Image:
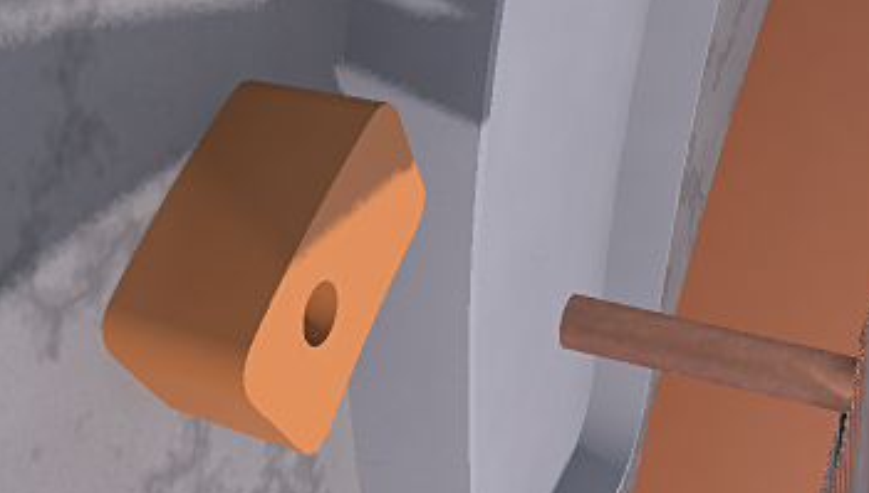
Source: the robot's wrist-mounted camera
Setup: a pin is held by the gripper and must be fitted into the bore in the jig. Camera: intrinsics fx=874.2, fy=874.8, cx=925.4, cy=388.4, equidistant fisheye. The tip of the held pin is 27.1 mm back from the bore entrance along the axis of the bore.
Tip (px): [570, 320]
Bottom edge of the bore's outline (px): [313, 347]
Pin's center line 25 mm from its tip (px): [823, 379]
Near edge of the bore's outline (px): [304, 310]
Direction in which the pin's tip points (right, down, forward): [-0.97, -0.22, -0.08]
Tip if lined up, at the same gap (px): [556, 374]
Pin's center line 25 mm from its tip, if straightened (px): [822, 381]
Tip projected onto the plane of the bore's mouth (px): [333, 263]
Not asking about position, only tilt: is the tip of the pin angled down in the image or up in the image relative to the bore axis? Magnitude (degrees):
0°
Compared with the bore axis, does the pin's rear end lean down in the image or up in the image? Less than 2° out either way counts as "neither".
neither
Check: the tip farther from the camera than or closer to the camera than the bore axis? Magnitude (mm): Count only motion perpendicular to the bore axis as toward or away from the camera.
Farther, 0.2 mm
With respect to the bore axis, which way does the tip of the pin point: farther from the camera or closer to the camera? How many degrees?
Farther, 5°
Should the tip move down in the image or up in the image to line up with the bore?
Down
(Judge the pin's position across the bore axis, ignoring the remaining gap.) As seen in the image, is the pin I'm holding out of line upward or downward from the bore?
upward
